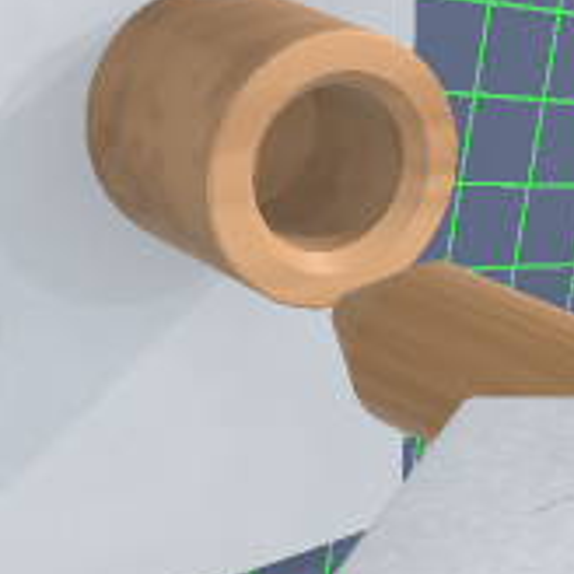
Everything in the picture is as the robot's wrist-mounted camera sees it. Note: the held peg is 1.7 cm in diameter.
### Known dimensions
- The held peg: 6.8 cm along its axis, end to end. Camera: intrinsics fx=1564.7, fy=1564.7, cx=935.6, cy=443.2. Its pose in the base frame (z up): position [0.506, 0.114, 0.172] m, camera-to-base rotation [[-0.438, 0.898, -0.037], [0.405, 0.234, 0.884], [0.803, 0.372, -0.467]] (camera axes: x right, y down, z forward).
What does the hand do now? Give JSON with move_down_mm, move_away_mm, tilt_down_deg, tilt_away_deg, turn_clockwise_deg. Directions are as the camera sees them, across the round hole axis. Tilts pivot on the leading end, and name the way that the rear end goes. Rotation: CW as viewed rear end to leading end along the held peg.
{"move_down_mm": -12.6, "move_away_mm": 5.0, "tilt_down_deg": 3, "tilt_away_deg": -3, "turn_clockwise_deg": 0}

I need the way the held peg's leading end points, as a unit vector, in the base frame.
[0.04, -0.05, -1.00]

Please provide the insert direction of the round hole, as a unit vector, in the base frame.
[0.00, 0.00, -1.00]

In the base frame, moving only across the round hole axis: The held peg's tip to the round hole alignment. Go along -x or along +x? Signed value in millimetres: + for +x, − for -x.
-12.5

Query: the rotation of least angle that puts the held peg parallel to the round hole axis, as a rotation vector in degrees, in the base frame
[3, 2, 0]

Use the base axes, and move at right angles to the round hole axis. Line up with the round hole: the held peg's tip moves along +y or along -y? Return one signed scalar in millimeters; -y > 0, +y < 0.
-5.2
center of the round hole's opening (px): (342, 174)
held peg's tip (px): (350, 311)
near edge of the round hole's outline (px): (275, 138)
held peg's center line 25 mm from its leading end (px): (530, 393)
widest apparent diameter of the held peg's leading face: 45 px
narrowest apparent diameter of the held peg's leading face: 34 px
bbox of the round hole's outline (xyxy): [264, 88, 414, 257]
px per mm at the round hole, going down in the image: 9.1
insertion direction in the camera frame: [-0.80, -0.37, 0.47]
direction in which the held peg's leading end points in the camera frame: [-0.84, -0.34, 0.42]
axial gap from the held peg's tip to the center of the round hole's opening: 16.4 mm
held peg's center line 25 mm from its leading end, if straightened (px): (517, 400)
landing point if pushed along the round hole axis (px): (253, 260)
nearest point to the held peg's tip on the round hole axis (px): (440, 220)
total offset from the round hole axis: 13.5 mm
